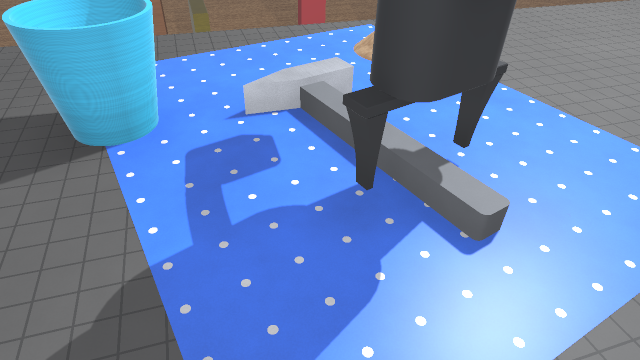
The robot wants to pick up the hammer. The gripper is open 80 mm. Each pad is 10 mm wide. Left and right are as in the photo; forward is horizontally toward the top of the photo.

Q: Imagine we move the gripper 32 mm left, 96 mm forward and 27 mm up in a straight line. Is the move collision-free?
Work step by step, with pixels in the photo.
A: Path of the gripper's tip: [415, 163] to [357, 63]
Height above the table: 12 mm to 39 mm
Nothing is in the way.
Answer: Yes
